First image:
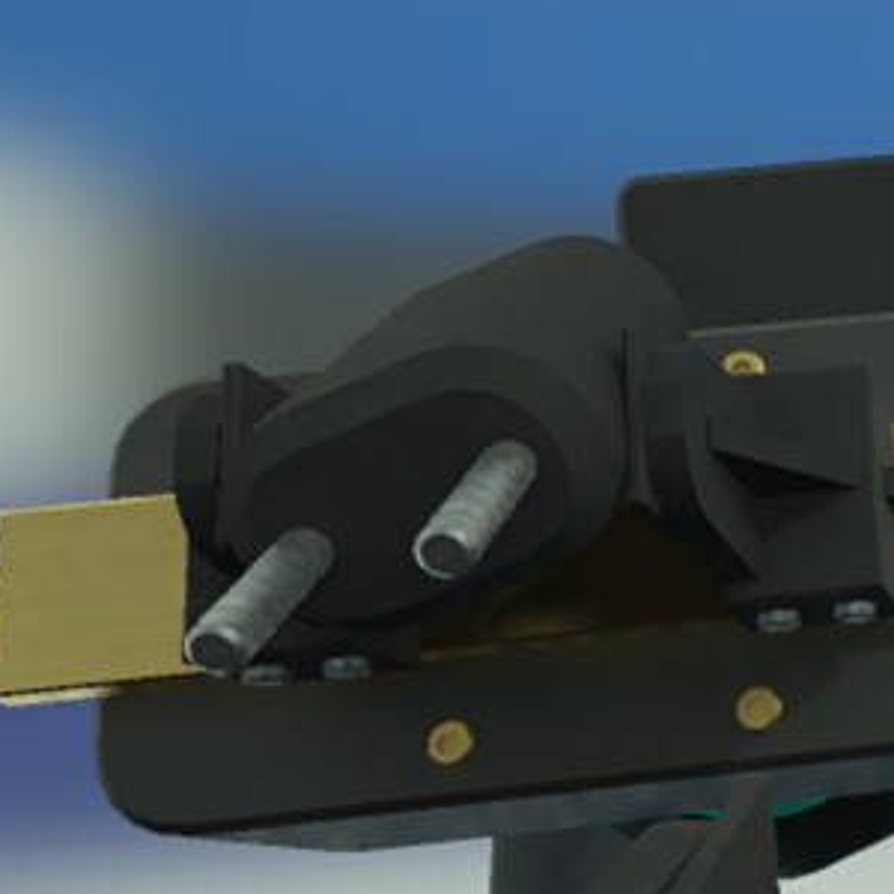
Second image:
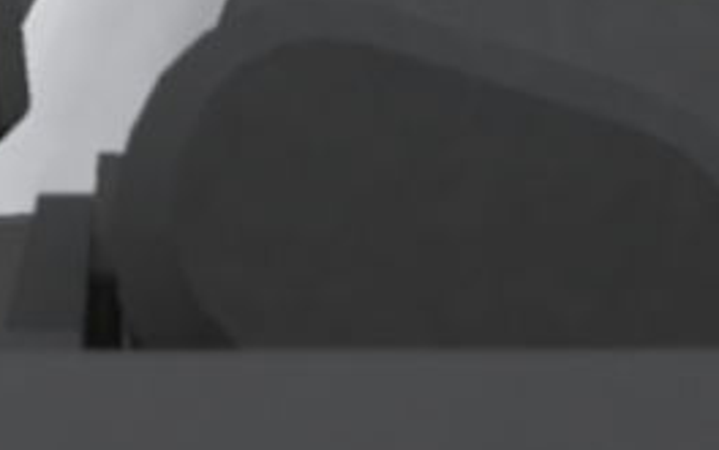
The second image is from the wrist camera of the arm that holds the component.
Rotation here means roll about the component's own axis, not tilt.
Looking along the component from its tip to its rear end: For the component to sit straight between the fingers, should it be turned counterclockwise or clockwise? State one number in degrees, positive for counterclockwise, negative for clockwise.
-19
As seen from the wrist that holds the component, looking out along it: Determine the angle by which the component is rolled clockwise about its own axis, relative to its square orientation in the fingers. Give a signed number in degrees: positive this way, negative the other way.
19
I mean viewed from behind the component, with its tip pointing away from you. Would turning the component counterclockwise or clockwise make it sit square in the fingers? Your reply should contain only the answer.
counterclockwise
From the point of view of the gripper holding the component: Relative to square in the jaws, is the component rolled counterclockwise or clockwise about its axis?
clockwise
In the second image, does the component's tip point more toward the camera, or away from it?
away
